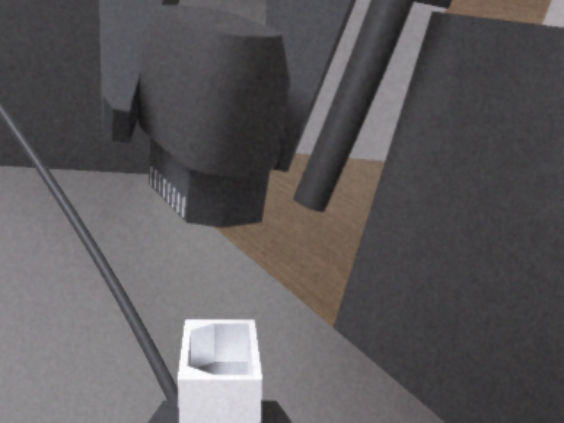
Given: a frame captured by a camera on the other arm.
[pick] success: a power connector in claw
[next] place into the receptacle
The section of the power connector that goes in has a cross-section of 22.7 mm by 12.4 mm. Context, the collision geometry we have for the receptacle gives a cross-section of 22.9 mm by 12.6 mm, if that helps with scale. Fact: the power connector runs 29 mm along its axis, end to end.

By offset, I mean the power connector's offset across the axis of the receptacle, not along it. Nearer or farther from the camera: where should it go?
farther
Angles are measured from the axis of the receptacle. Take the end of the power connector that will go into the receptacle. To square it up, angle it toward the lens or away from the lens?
Toward the lens
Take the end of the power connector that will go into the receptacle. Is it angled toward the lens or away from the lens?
Away from the lens
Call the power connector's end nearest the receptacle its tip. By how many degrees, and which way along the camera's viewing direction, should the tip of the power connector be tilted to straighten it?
10° toward the camera
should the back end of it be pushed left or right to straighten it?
left
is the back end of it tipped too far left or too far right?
right
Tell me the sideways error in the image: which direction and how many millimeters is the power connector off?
Left, 3.8 mm
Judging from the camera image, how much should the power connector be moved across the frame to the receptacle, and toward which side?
3.8 mm toward the right
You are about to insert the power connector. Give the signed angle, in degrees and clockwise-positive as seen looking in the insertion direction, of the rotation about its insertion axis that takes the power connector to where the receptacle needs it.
+28°
